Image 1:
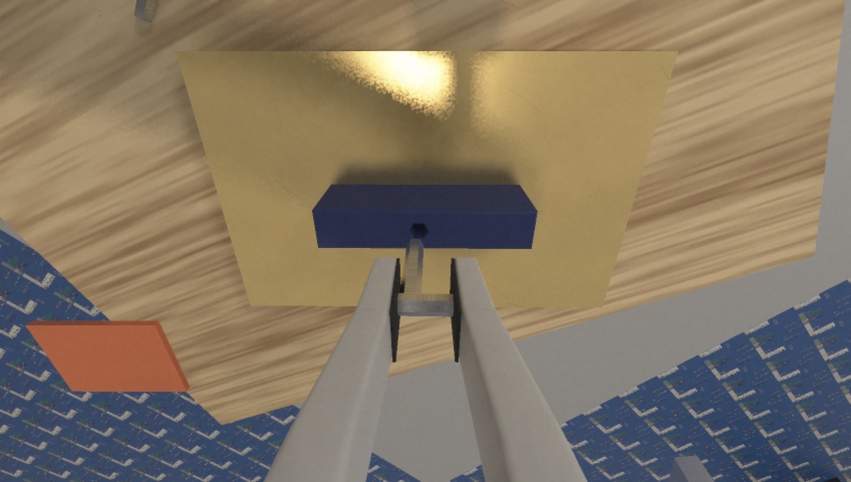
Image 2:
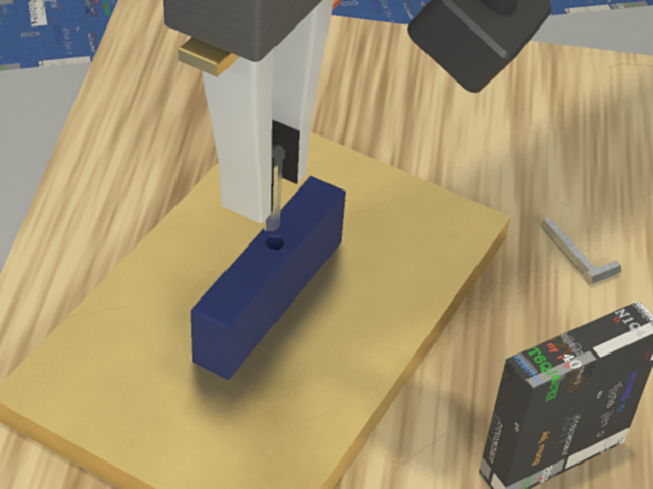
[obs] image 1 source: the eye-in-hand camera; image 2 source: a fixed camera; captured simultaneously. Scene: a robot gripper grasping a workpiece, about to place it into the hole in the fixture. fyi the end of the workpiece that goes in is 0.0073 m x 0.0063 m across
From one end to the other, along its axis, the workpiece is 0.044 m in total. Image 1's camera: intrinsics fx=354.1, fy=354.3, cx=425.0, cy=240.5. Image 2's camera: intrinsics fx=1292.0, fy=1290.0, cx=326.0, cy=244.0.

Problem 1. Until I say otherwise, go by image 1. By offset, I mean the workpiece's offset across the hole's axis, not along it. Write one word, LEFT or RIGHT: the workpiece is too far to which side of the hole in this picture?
LEFT
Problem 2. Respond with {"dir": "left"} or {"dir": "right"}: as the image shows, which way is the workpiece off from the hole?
{"dir": "left"}
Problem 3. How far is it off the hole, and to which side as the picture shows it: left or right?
1.0 mm to the left
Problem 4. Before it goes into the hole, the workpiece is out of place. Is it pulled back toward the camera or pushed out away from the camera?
Pushed out
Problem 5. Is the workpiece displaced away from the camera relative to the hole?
Yes
